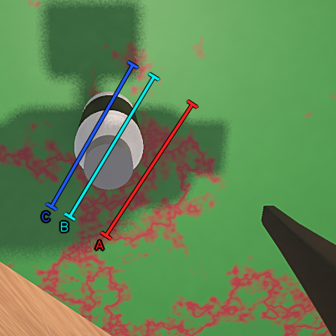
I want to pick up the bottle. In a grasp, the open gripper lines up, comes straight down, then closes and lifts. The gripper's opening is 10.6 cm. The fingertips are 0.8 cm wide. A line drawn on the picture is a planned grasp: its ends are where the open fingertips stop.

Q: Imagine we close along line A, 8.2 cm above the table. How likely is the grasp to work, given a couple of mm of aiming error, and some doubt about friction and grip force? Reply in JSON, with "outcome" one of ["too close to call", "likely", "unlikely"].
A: {"outcome": "unlikely"}
